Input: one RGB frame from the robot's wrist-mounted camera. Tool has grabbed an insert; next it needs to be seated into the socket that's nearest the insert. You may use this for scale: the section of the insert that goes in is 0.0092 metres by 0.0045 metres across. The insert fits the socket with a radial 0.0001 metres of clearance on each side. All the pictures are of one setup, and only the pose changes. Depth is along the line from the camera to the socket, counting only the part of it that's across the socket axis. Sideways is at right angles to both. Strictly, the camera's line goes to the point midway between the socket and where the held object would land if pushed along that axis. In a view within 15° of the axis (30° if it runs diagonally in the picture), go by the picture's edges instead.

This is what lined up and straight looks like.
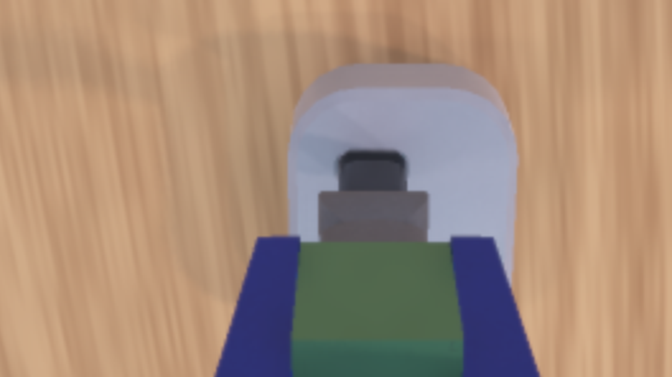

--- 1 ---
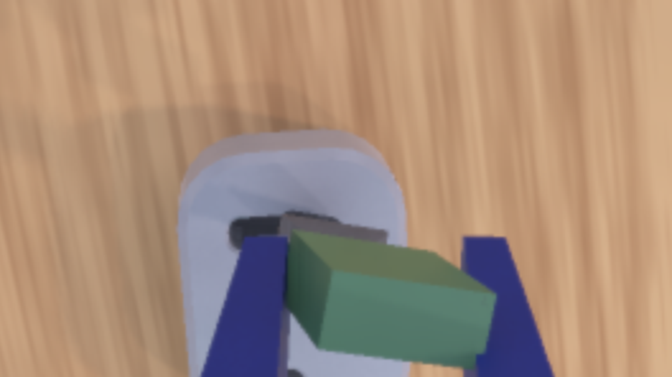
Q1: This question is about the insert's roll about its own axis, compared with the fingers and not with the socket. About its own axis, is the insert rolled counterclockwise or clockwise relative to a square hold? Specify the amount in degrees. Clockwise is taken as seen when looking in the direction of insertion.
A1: Clockwise, 11°
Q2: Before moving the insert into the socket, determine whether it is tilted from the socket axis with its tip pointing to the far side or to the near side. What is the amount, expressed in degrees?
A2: Far side, 6°
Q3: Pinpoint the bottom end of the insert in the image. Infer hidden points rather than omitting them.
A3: [307, 227]
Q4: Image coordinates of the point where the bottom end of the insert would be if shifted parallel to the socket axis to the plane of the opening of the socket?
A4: [306, 225]
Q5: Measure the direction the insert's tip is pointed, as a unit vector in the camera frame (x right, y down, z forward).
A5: [-0.21, -0.13, 0.97]

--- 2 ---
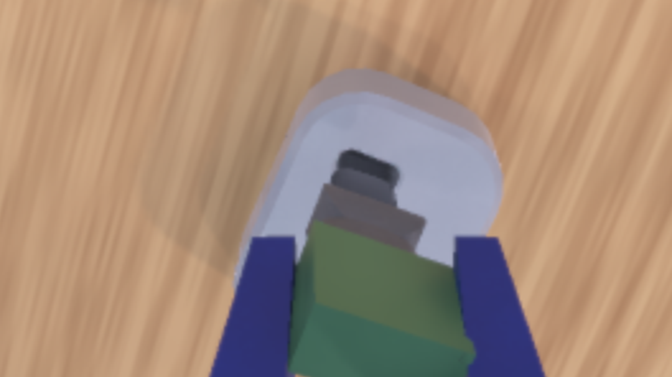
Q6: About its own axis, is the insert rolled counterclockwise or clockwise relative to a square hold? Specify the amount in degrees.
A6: Clockwise, 21°
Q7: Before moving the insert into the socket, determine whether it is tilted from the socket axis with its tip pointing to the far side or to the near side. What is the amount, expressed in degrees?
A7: Far side, 3°
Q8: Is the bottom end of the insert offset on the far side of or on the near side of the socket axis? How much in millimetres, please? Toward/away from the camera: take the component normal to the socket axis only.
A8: Near side, 1 mm
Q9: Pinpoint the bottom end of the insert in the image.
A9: [361, 184]
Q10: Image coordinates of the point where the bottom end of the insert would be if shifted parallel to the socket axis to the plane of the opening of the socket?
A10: [360, 163]
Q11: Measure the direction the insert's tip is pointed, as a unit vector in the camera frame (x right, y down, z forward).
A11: [-0.04, -0.31, 0.95]

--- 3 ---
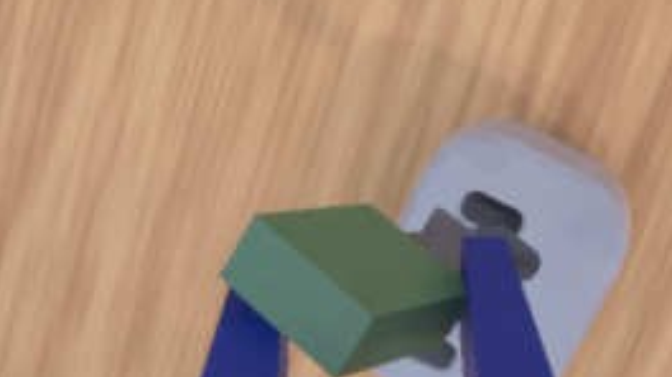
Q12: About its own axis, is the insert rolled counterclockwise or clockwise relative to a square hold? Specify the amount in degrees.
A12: Clockwise, 34°
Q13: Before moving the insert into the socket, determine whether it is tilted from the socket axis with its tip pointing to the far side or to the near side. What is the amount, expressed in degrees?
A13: Far side, 3°
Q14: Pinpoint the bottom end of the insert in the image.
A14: [517, 251]
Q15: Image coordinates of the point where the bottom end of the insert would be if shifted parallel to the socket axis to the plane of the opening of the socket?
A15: [526, 230]
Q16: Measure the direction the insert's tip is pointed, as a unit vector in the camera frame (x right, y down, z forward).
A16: [0.50, -0.04, 0.86]
